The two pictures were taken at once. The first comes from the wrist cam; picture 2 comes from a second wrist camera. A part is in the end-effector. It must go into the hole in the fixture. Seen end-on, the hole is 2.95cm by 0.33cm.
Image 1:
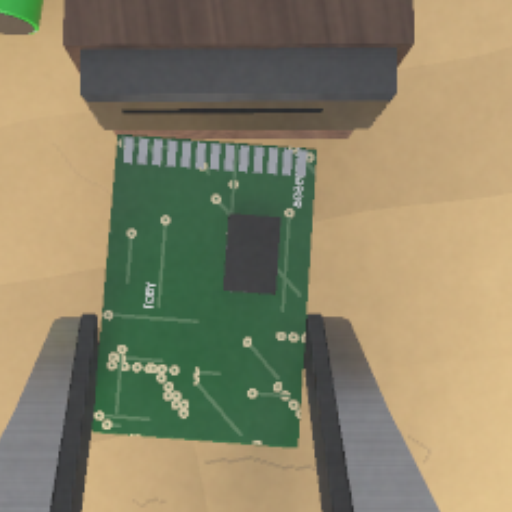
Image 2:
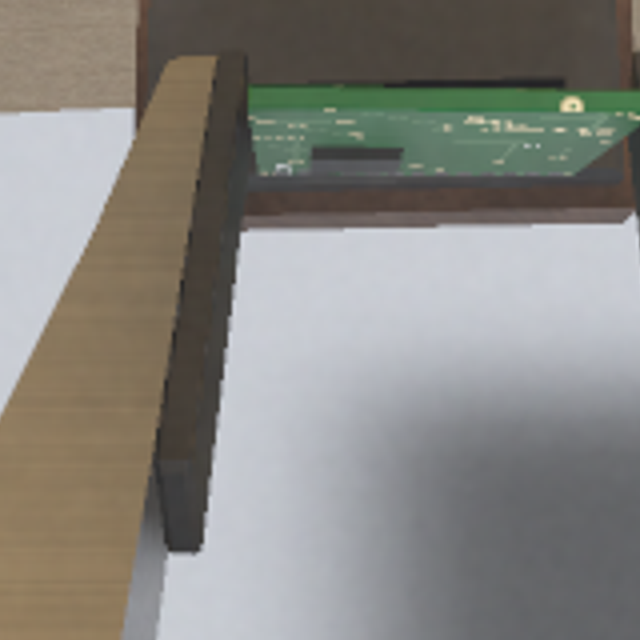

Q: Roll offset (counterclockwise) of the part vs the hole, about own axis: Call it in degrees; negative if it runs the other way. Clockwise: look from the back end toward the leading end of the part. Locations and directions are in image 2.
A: -1.2
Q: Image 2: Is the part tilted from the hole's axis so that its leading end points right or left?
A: left
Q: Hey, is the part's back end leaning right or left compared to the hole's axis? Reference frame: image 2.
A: right
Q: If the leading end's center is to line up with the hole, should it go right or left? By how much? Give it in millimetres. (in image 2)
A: left, 0.8 mm
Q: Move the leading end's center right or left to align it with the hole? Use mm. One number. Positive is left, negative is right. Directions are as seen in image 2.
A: 0.8
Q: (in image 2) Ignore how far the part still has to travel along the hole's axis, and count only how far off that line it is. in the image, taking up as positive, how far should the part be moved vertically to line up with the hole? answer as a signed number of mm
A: +6.9 mm
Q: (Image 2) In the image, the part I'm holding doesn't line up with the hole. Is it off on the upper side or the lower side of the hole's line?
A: lower
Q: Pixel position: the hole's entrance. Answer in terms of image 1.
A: [222, 111]
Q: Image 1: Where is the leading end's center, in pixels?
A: [217, 142]
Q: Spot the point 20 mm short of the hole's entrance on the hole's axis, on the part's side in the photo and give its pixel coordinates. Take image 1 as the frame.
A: [222, 247]
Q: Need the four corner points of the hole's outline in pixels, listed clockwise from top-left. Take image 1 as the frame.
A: [120, 109], [323, 108], [321, 113], [122, 113]
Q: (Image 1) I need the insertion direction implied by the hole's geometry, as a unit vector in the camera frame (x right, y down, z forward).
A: [0.00, -0.99, 0.12]
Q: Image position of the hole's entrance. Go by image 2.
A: [407, 98]
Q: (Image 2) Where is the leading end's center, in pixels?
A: [415, 166]
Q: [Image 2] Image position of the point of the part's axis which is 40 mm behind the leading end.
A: [452, 100]
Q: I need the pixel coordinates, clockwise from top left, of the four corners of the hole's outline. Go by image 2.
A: [249, 84], [565, 77], [567, 113], [248, 120]
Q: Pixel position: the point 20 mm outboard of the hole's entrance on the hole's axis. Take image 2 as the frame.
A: [403, 63]
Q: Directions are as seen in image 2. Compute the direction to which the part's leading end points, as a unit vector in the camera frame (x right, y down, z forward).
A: [-0.08, 0.28, 0.96]
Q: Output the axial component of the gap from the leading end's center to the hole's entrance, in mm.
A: 5.8 mm
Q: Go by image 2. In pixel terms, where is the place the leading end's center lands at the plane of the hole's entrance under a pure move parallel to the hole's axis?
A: [416, 173]
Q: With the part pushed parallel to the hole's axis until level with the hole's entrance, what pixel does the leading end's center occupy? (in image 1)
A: [217, 101]
